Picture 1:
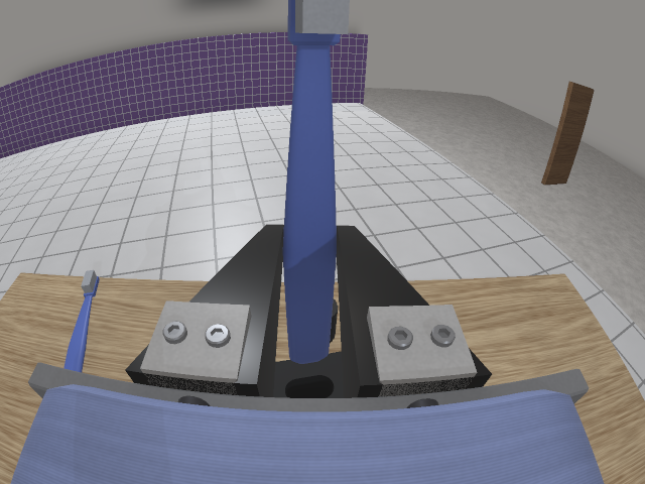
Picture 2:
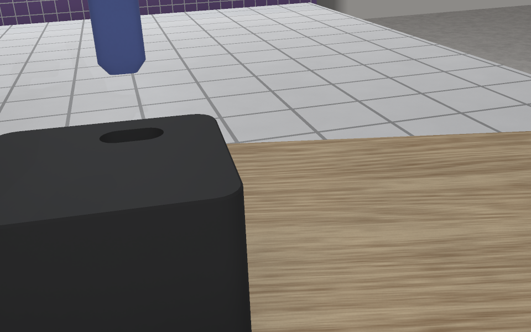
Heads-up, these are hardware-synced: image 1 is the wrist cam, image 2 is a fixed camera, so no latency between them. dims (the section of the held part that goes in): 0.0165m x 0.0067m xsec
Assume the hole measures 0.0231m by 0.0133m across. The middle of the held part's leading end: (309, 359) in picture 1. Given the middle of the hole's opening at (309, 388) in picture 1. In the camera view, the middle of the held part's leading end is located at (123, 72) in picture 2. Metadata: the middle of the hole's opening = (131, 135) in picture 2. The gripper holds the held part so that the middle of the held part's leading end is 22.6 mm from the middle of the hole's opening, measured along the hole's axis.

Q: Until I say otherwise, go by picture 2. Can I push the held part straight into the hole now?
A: Yes. It's lined up and straight, so push it straight in.
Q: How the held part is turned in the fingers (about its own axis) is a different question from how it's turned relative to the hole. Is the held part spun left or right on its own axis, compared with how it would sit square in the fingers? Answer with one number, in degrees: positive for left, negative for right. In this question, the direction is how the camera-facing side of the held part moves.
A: -12
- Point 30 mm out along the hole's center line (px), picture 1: (310, 353)
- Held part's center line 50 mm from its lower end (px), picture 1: (309, 269)
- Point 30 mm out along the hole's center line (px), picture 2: (120, 53)
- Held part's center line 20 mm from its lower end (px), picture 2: (115, 14)
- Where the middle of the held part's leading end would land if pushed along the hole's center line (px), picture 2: (132, 133)
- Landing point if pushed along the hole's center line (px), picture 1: (308, 385)
